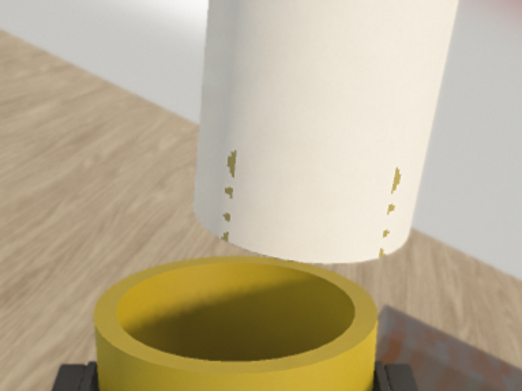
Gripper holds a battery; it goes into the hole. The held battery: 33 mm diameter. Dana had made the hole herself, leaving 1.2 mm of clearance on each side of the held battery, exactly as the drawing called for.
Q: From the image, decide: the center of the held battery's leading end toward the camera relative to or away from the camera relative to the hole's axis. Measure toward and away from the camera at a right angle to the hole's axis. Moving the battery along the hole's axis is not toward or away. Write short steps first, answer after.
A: Tip at (300,217), hole at (235,306)
Gap along the axis ≈ 10.7 mm
Pushed straight in, it lands at (298,281)
Its miss has a component of 25.1 px away from the camera
Scale that way ≈ 2.59 px/mm
Offset = 25.1 / 2.59 = 9.7 mm
Answer: away
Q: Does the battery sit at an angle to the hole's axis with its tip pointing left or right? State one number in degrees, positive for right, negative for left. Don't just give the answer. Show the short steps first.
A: Tip at (300,217)
30 mm back along its center line: (329,12)
If it were straight, that would be at (307,8)
The difference has a component of 21.5 px right
At about 7.34 px/mm, that's 21.5 / 7.34 = 2.9 mm
Its back end leans asin(2.9 / 30) = 6° that way, so its tip points left
Answer: -6
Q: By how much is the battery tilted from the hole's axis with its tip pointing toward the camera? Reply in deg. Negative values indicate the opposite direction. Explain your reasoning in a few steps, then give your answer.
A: Tip at (300,217)
30 mm back along its center line: (329,12)
If it were straight, that would be at (307,8)
The difference has a component of 1.9 px toward the camera
At about 0.81 px/mm, that's 1.9 / 0.81 = 2.3 mm
Its back end leans asin(2.3 / 30) = 4° that way, so its tip points away from the camera
Answer: -4
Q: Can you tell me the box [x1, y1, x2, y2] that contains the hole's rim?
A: [116, 262, 355, 361]
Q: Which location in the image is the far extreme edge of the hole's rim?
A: (239,262)
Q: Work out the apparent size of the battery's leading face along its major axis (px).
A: 216
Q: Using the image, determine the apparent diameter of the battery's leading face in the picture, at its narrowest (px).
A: 84
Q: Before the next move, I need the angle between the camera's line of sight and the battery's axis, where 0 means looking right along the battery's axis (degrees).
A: 67
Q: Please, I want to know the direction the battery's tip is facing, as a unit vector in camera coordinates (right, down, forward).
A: [-0.10, 0.86, 0.50]
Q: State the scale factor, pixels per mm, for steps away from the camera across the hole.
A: 2.8
